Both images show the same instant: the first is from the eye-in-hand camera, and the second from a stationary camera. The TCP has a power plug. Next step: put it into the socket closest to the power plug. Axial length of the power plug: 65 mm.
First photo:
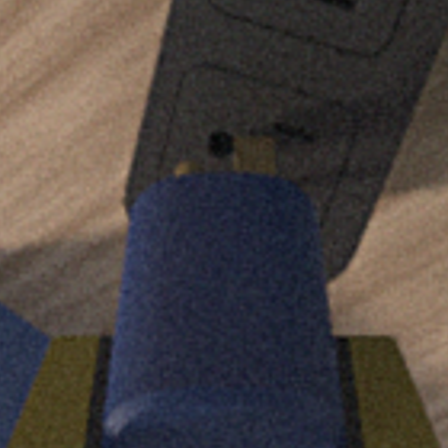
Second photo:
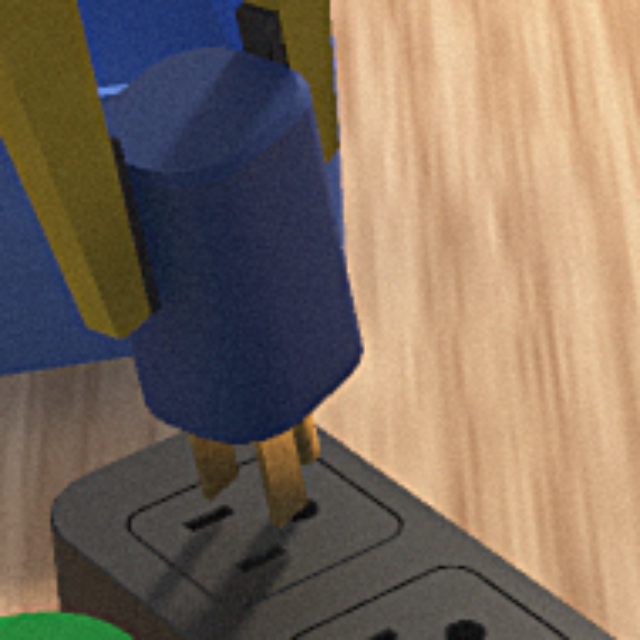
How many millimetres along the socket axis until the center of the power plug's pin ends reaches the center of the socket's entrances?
4 mm

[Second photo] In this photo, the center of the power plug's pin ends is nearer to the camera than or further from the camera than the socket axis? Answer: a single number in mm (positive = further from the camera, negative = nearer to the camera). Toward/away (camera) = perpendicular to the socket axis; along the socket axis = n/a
4

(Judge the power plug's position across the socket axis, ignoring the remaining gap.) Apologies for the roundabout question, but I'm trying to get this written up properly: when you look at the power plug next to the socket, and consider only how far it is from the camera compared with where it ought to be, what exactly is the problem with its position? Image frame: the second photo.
It's too far from the camera

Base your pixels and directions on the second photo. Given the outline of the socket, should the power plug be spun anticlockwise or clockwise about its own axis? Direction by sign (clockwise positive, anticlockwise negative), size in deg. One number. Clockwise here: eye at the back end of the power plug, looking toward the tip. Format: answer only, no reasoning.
14

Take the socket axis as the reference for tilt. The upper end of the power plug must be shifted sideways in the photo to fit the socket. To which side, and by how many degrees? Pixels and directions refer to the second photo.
Right, 7°

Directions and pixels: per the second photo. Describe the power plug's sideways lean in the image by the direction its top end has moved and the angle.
Left, 7°

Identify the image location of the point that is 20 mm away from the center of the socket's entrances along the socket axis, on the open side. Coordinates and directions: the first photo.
(239, 219)

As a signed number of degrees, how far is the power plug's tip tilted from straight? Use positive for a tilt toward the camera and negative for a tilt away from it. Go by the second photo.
-5°

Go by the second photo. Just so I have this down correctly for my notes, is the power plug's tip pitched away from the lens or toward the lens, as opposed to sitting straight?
Away

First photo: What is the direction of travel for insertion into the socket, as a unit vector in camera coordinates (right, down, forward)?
[0.15, -0.46, 0.88]

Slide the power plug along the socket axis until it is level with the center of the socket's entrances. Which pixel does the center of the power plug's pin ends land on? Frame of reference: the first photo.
(227, 157)

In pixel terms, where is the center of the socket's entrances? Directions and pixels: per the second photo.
(264, 524)

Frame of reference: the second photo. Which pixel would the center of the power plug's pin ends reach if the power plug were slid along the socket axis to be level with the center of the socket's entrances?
(280, 506)

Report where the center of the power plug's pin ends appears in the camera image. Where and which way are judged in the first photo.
(223, 170)

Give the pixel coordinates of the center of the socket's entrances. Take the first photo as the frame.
(254, 154)

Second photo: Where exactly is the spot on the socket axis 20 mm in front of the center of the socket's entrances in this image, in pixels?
(256, 407)

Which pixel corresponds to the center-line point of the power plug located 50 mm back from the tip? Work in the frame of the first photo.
(223, 382)

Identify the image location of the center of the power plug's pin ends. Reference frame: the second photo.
(279, 480)

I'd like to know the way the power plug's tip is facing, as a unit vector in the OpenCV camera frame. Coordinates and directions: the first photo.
[0.00, -0.50, 0.87]

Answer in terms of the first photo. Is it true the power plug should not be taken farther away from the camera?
Yes

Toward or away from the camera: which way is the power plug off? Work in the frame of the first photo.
Away from the camera
